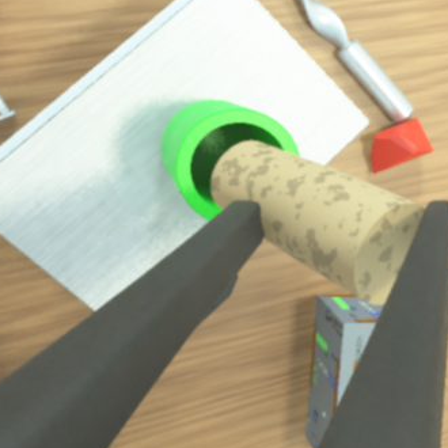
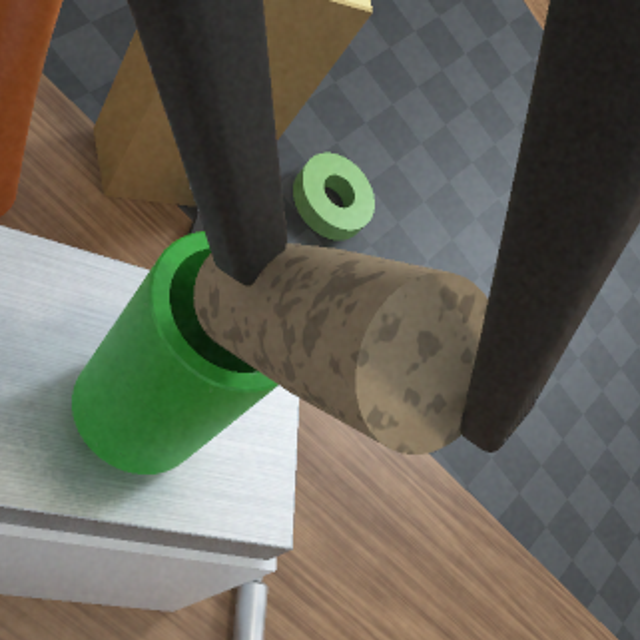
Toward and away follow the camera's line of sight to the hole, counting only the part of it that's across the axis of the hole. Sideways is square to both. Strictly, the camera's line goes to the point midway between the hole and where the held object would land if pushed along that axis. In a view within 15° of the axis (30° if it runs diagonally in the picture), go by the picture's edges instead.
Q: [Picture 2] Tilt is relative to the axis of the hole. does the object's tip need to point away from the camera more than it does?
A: no
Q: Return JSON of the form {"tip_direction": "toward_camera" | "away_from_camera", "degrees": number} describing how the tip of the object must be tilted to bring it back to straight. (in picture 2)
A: {"tip_direction": "toward_camera", "degrees": 21}
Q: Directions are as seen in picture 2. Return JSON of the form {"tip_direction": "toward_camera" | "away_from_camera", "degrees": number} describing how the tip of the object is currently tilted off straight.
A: {"tip_direction": "away_from_camera", "degrees": 21}
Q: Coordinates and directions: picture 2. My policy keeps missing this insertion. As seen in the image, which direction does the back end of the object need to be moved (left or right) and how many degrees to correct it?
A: Left, 26 degrees
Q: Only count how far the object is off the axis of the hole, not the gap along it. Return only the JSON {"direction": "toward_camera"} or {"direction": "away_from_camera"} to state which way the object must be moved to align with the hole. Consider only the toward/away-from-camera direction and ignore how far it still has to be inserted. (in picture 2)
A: {"direction": "away_from_camera"}
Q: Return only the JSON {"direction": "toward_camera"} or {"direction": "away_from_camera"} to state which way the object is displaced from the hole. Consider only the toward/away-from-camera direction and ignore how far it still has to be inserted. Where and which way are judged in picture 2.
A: {"direction": "toward_camera"}
